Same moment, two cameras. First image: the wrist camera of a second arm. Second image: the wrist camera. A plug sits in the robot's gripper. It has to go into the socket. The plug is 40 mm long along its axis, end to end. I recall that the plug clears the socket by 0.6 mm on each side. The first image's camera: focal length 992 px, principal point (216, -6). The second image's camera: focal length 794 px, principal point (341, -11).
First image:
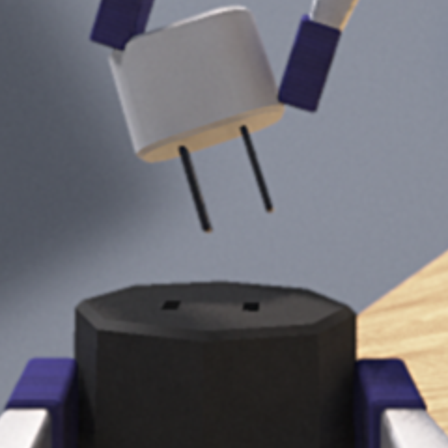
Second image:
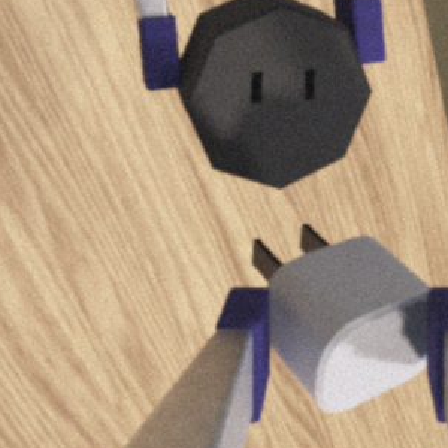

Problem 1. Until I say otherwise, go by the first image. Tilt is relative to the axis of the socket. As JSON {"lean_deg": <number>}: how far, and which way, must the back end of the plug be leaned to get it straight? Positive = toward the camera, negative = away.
{"lean_deg": 11}
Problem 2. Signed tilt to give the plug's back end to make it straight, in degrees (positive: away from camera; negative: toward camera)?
-11°
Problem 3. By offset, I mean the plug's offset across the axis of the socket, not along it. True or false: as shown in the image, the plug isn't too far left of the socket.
True
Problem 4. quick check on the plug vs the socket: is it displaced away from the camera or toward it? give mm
away from the camera, 33.6 mm
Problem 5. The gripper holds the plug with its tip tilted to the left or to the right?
The tip is tilted to the right.
